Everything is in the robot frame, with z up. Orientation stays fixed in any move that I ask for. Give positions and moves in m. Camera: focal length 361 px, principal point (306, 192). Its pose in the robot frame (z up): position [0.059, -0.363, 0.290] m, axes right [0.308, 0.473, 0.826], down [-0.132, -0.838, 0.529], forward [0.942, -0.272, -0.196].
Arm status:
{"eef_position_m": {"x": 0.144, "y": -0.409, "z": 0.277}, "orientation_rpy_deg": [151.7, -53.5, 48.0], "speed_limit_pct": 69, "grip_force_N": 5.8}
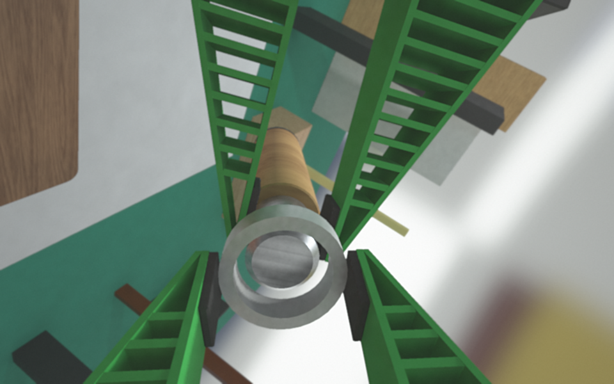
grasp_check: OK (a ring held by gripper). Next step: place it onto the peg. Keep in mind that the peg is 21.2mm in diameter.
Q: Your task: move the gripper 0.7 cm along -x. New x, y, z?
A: {"x": 0.137, "y": -0.409, "z": 0.277}
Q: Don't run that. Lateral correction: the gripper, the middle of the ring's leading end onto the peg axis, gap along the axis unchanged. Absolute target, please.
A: {"x": 0.144, "y": -0.411, "z": 0.278}
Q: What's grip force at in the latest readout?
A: 5.8 N
